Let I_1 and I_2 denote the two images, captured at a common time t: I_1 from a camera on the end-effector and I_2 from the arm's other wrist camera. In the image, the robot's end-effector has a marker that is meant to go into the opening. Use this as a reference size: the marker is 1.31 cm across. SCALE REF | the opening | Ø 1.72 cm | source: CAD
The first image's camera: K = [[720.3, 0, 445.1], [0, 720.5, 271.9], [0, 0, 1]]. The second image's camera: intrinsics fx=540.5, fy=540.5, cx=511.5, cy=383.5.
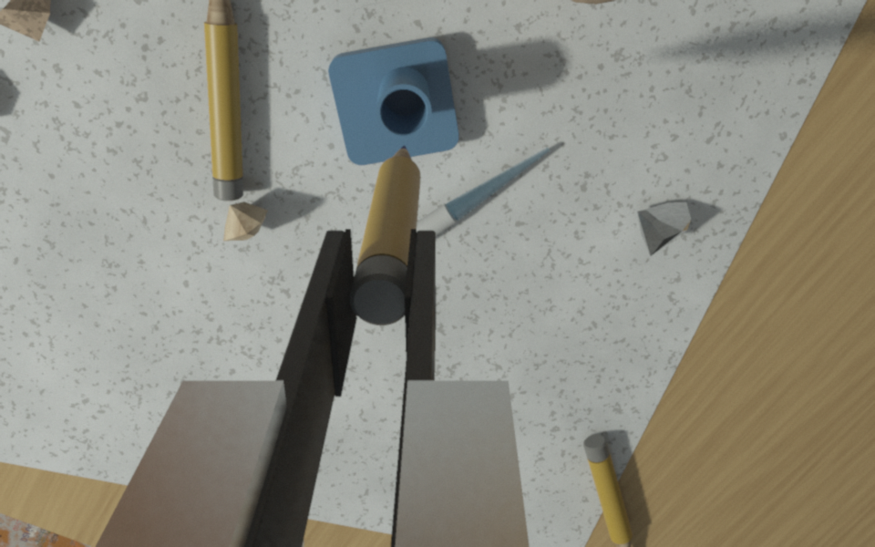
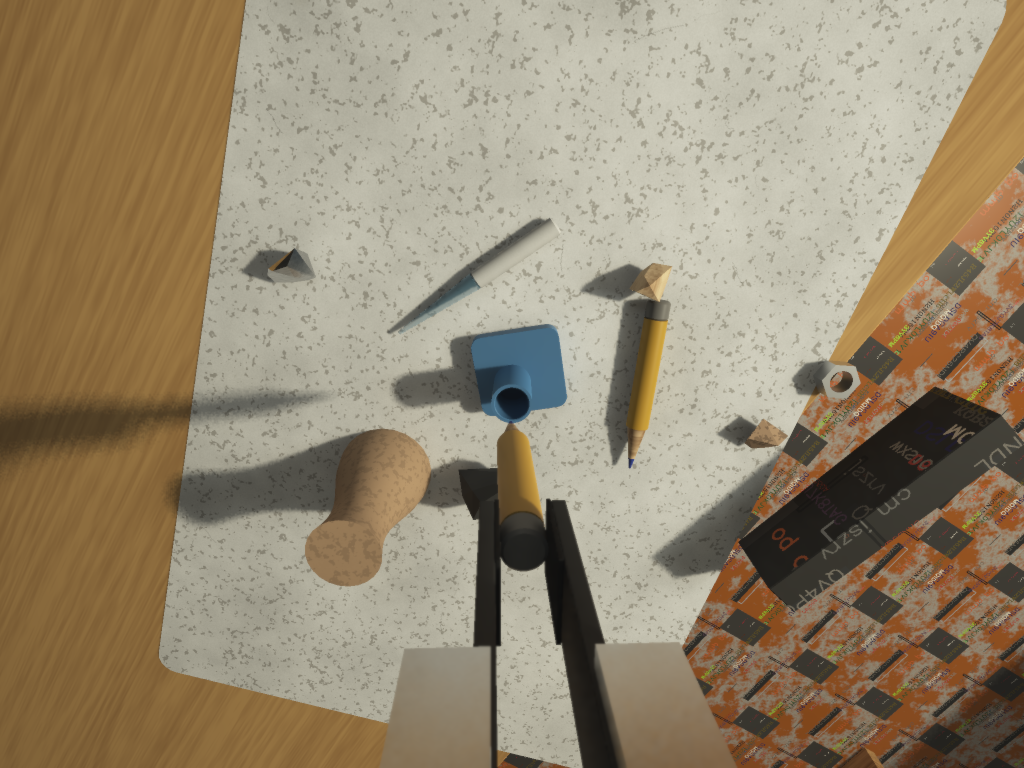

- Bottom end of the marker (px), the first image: [404, 147]
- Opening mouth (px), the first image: [403, 112]
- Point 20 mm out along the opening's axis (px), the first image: [403, 125]
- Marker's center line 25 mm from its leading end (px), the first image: [399, 173]
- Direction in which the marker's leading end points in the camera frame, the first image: [0.00, -0.48, 0.88]
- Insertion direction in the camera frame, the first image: [-0.05, -0.44, 0.90]
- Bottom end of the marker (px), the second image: [510, 422]
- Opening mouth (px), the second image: [511, 403]
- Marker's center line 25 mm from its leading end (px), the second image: [512, 443]
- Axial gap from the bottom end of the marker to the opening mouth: 34.0 mm
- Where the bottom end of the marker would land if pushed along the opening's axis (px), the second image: [511, 396]
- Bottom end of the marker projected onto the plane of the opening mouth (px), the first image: [404, 122]
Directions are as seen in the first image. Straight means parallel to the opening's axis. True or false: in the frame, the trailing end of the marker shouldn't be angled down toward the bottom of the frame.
True
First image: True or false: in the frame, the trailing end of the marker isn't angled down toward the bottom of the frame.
False
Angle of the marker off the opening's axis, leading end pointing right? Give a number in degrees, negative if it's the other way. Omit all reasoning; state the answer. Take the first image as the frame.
3
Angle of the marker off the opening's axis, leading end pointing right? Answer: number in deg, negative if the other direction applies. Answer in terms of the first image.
3
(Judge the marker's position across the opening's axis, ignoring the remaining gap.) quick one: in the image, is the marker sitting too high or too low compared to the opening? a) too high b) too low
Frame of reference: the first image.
b
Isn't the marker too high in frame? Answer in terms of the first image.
No
